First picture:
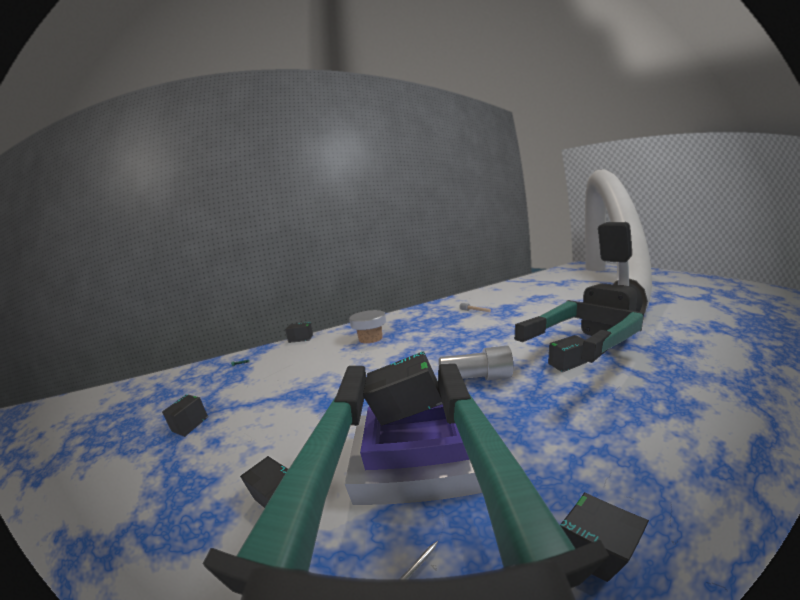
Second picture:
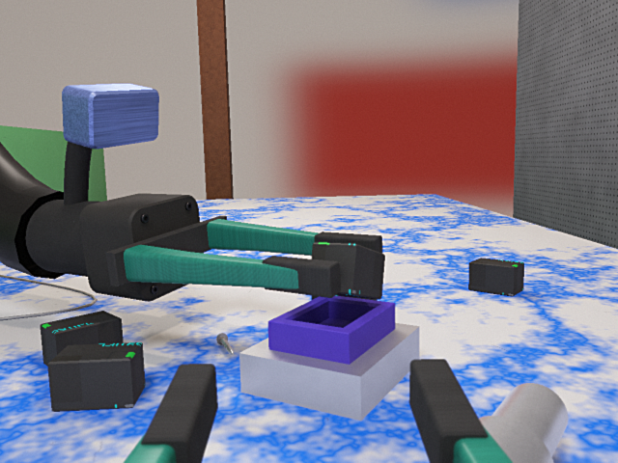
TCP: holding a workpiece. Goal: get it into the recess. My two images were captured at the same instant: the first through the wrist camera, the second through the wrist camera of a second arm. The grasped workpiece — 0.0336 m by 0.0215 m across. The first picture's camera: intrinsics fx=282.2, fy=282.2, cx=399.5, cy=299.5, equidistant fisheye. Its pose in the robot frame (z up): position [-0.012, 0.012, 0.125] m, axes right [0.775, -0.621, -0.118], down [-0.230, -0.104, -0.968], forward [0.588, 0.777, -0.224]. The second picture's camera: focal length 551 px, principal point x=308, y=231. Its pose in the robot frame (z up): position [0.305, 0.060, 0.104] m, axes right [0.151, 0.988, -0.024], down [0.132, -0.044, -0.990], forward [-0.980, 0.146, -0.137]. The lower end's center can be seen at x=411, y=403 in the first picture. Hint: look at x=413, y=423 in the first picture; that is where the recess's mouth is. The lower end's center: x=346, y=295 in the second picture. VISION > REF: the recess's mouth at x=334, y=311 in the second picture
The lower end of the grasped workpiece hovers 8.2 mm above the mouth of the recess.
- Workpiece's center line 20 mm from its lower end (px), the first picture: x=395, y=374
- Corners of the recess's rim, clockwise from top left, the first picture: x=378, y=411, x=446, y=404, x=453, y=434, x=374, y=442
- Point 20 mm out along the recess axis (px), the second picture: x=333, y=269
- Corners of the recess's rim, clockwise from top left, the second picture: x=288, y=318, x=328, y=298, x=377, y=304, x=341, y=326
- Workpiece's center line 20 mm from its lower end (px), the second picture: x=350, y=252
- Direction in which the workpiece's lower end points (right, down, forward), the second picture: [-0.10, 0.99, -0.14]
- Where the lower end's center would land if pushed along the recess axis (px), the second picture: x=346, y=313
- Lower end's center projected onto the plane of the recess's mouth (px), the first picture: x=412, y=416
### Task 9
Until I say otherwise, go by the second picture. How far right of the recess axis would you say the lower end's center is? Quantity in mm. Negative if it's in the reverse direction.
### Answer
5
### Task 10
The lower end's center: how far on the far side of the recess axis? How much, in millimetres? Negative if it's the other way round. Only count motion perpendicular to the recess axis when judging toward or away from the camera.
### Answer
-3
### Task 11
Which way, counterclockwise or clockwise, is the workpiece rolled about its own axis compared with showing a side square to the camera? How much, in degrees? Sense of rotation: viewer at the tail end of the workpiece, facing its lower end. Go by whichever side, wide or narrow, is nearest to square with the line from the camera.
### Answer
Clockwise, 25.5°
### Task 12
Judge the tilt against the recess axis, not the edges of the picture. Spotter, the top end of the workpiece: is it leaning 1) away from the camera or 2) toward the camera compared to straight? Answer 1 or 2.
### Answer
1
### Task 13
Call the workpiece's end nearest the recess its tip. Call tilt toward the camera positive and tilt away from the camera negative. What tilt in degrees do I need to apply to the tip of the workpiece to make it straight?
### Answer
-16.1°
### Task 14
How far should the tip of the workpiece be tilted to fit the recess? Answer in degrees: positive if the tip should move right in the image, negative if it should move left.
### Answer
+6.3°
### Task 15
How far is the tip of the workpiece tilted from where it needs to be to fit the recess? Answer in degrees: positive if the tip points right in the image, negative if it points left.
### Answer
-6.3°
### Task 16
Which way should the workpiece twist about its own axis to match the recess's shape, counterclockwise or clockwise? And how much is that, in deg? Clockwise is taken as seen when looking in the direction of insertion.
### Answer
0.0°
